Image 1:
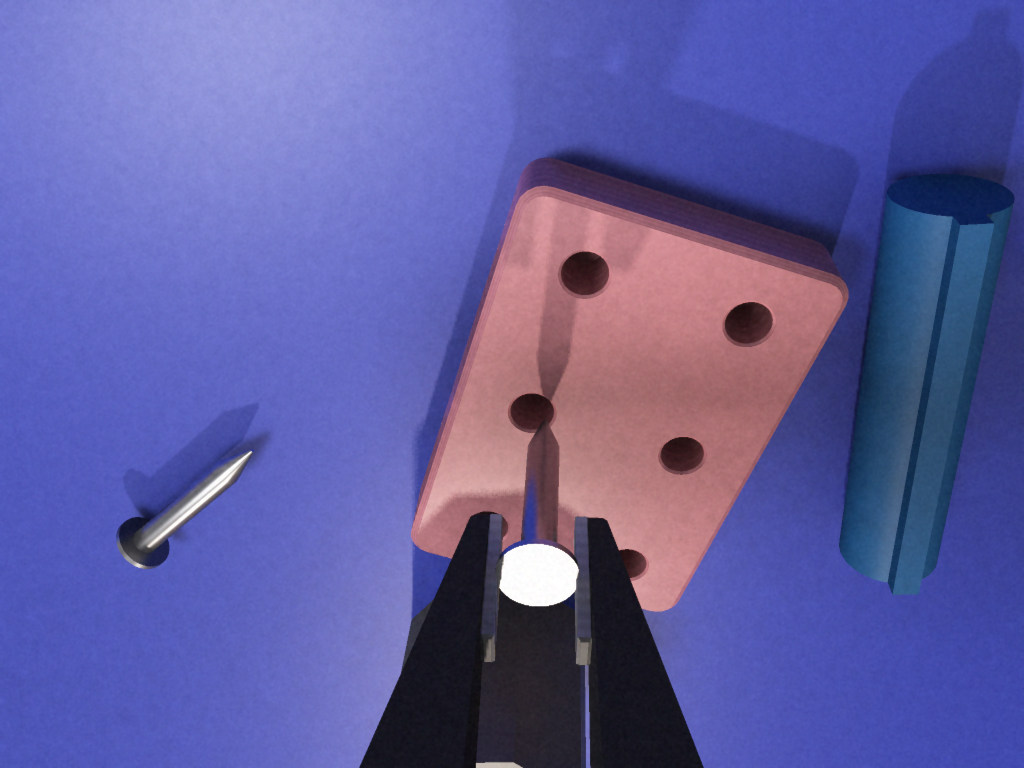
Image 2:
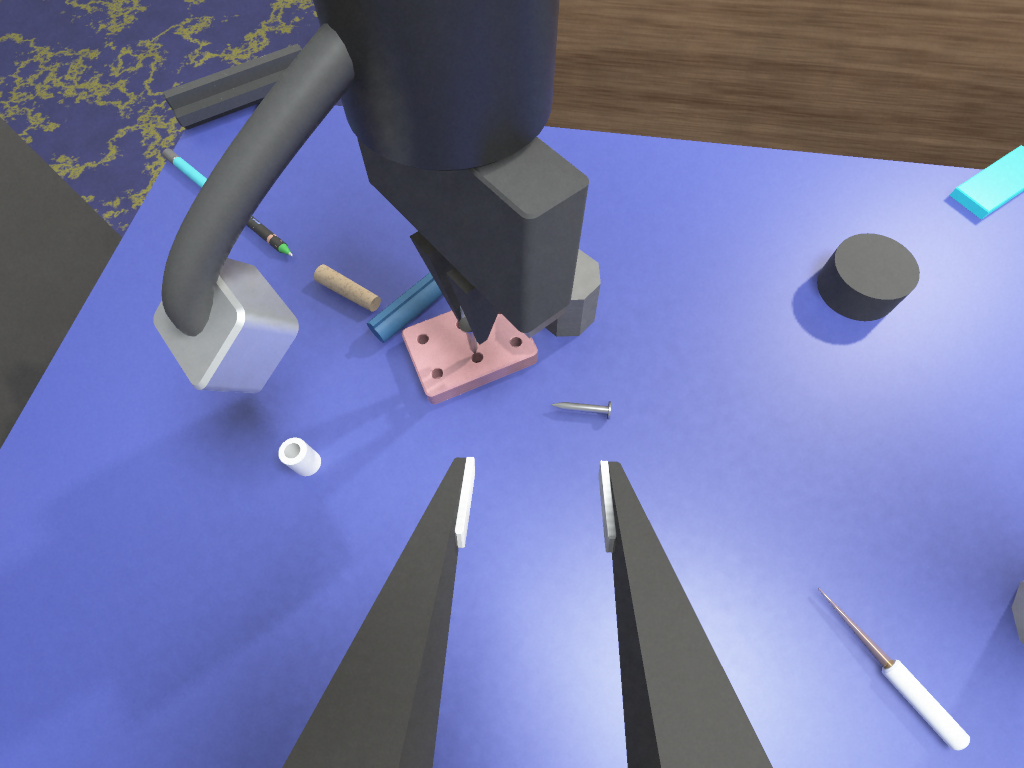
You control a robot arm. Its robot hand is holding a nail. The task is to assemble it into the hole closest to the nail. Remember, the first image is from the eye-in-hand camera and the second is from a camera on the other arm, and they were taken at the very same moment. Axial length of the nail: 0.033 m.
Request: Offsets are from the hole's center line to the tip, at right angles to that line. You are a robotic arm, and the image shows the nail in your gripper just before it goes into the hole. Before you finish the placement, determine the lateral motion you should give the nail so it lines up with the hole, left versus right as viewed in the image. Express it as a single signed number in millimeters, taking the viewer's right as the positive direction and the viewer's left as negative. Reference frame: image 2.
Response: +0.6 mm
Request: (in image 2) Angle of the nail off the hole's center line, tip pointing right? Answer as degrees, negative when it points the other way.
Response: 0.0
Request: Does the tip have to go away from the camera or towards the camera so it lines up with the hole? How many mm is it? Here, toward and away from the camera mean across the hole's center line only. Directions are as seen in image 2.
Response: 2.0 mm towards
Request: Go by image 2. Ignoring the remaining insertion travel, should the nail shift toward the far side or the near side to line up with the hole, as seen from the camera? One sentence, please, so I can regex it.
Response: It should shift toward the near side.
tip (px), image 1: [544, 421]
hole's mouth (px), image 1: [532, 413]
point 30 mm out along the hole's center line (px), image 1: [522, 546]
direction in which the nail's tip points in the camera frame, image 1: [0.06, -0.54, 0.84]
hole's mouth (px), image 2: [476, 357]
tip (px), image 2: [475, 353]
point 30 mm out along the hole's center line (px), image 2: [471, 331]
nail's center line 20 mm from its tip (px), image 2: [471, 336]
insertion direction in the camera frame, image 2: [0.03, 0.42, 0.90]
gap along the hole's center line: 1.6 mm
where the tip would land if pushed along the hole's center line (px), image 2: [475, 354]
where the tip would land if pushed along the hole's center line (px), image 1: [545, 415]
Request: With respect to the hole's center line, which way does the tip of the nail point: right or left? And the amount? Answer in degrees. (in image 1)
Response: 0.0 deg
